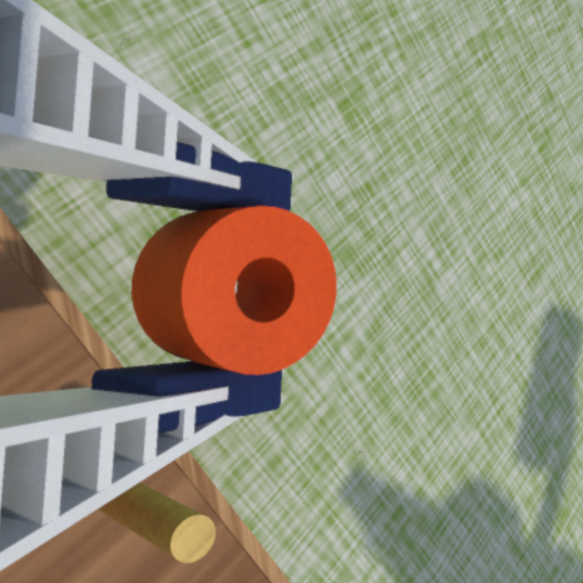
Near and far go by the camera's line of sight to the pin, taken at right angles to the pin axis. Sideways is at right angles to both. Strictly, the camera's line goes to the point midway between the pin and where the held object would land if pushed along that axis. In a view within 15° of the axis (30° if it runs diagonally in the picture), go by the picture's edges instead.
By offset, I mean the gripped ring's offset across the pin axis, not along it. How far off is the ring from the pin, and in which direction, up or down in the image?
35 mm up

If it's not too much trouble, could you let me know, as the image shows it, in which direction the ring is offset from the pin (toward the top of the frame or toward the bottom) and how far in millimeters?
Toward the top of the frame, 35 mm

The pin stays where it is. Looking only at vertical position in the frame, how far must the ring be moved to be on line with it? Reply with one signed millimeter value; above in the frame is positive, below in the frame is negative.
-35 mm
